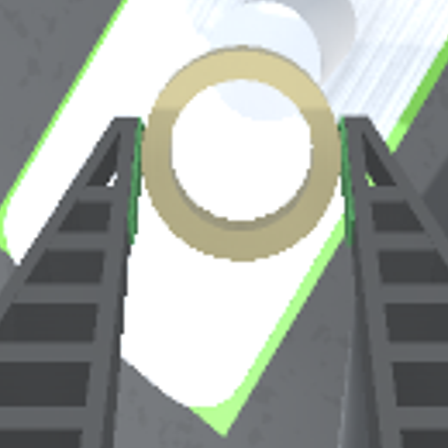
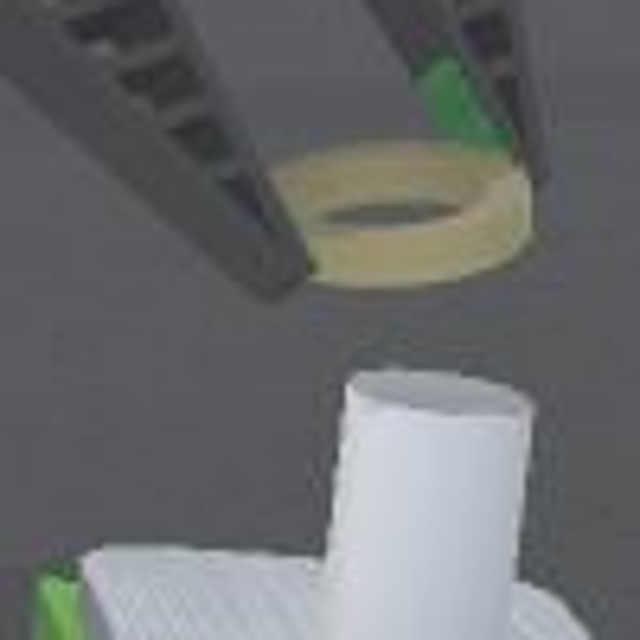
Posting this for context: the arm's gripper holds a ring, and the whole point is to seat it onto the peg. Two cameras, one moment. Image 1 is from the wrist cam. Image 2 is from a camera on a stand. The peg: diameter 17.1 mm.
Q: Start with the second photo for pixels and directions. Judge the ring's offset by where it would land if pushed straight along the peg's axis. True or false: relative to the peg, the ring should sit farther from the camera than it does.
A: False
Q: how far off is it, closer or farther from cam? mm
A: farther, 6 mm
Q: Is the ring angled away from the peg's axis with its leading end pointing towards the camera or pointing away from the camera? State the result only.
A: away
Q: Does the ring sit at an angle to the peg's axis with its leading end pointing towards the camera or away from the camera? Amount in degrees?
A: away, 11.3 deg
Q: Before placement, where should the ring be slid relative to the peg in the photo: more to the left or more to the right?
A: It should be slid more to the right.
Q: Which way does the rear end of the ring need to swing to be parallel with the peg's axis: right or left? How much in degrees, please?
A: right, 9.7 deg
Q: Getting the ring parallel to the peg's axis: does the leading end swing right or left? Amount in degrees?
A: left, 9.7 deg
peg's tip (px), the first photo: [263, 61]
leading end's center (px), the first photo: [241, 145]
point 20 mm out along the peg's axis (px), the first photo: [225, 92]
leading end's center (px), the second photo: [393, 236]
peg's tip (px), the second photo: [440, 392]
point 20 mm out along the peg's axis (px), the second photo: [465, 176]
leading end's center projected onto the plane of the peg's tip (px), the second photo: [377, 370]
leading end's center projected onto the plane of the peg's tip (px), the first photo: [263, 120]
